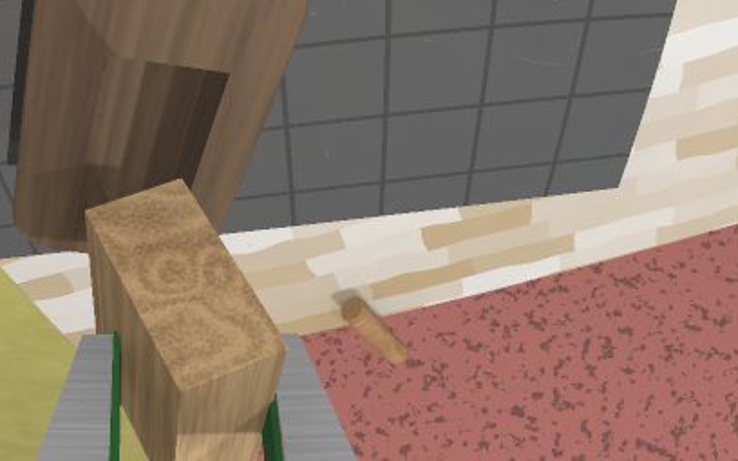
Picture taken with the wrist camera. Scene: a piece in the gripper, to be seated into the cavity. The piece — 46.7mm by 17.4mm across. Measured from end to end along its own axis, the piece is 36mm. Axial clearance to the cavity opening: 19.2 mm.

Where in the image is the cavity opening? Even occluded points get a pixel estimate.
(141, 164)
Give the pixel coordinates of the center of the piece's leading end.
(135, 276)
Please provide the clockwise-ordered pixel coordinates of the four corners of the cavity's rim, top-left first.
(105, 55), (230, 73), (170, 250), (70, 239)
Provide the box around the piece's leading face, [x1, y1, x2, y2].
[84, 177, 181, 356]
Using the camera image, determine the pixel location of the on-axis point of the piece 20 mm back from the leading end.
(181, 361)
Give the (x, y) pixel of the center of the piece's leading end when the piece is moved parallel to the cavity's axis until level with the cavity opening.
(136, 198)
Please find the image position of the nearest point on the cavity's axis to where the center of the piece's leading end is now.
(141, 243)
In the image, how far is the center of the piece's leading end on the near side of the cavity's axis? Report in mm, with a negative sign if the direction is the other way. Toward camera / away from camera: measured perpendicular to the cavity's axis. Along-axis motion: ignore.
-10
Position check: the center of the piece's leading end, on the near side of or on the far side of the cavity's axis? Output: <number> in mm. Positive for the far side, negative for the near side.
+10
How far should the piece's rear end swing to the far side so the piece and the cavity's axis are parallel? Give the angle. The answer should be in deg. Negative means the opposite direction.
+1
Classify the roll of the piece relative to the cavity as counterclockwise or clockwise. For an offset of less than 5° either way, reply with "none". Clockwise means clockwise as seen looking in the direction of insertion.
Counterclockwise
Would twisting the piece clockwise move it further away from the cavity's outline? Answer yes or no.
No
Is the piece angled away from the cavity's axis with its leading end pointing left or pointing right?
Left
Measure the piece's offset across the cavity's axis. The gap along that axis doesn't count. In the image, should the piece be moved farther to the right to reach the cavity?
Yes
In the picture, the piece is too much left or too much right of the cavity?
Too much left
